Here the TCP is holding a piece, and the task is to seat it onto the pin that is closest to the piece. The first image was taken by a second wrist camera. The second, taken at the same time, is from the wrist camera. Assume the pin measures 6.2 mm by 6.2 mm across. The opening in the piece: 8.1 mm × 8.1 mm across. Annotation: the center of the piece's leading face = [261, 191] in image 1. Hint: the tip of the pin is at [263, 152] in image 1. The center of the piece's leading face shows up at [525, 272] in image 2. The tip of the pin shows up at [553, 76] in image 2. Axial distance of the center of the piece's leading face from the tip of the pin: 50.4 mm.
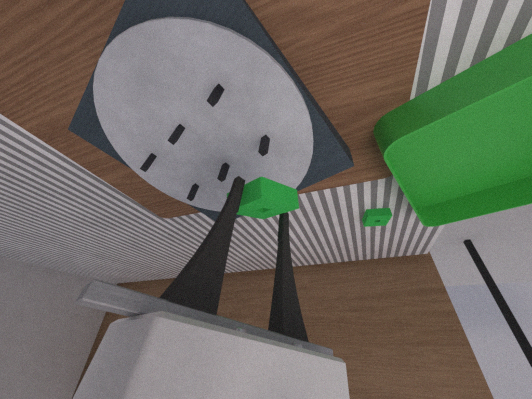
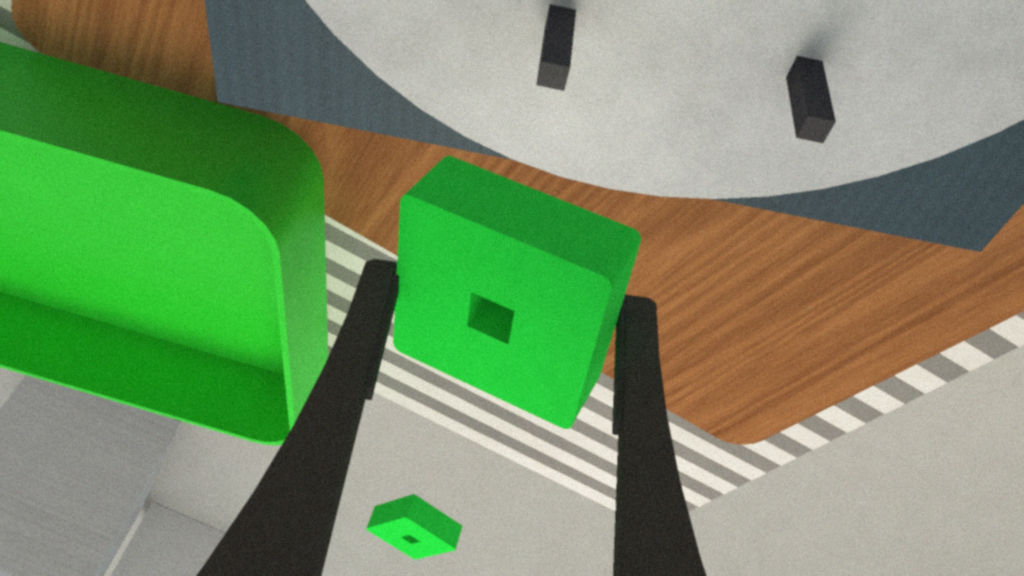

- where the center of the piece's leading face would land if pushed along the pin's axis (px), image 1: [268, 149]

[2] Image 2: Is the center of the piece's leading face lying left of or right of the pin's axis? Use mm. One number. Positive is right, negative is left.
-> -1

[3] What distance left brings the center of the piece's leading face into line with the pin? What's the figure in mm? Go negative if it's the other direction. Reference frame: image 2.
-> -1

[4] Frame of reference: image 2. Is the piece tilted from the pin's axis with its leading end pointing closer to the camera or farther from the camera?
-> farther

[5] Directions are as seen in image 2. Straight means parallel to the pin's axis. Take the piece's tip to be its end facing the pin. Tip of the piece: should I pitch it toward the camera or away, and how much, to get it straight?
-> Toward, 9°
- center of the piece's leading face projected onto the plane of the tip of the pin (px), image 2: [547, 100]

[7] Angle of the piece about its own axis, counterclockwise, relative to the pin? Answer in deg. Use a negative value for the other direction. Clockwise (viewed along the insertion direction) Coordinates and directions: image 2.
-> 4
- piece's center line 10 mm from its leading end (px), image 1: [262, 204]
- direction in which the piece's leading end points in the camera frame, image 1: [-0.06, -0.94, 0.34]

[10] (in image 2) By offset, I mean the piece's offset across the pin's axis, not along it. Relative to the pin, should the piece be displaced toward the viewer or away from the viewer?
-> Toward the viewer

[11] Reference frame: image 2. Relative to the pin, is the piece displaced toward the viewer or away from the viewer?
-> Away from the viewer
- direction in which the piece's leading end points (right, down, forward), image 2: [0.44, -0.57, 0.70]
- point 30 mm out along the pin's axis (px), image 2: [541, 171]
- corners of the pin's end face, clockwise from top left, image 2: [541, 61], [570, 67], [564, 91], [536, 85]

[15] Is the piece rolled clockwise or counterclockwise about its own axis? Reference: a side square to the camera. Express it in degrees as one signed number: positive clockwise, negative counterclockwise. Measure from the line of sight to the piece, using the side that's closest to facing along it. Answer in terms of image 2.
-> -20
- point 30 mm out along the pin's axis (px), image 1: [258, 175]
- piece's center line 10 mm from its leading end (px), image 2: [500, 304]

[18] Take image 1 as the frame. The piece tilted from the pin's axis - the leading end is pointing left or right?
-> left
